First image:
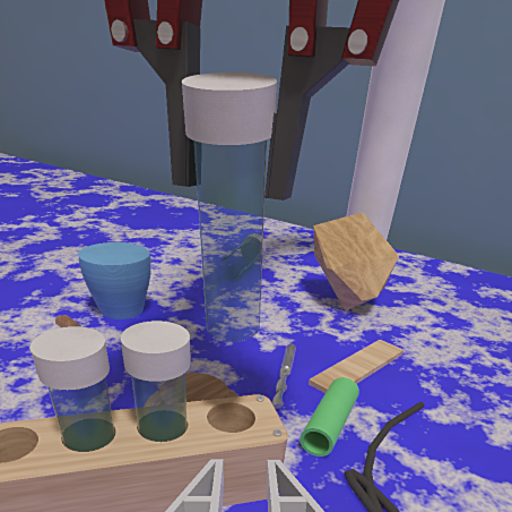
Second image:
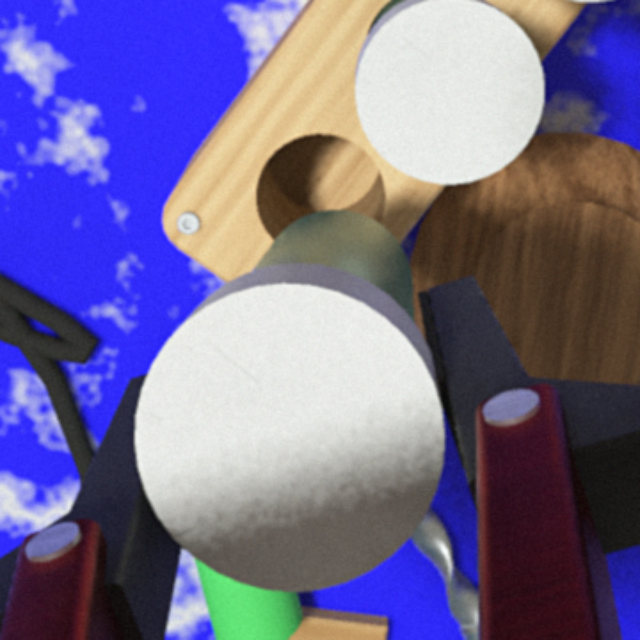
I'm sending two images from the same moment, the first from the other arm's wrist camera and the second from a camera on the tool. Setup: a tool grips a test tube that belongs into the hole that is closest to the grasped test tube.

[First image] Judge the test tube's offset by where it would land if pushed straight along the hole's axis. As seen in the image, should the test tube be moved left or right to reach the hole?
Right

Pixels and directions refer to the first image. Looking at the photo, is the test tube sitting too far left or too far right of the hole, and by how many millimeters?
Too far left, 1 mm

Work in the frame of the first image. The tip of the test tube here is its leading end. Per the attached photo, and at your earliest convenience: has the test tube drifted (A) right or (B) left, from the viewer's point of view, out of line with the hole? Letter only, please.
B

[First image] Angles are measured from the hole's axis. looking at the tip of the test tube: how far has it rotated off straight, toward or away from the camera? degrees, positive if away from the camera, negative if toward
+8°

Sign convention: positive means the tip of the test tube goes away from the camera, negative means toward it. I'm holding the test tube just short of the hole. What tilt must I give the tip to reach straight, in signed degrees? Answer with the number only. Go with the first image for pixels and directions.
-8

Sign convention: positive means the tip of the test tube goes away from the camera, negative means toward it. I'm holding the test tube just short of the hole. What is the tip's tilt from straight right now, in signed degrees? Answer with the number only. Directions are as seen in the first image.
8

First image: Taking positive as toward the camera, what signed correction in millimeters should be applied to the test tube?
+4 mm

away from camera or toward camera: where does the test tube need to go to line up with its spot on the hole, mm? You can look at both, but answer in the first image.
toward camera, 4 mm

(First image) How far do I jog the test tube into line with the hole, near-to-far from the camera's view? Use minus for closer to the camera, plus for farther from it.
-4 mm

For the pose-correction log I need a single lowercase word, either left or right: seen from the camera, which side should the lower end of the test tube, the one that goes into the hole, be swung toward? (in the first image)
left

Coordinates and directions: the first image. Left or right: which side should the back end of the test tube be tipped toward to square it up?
Right
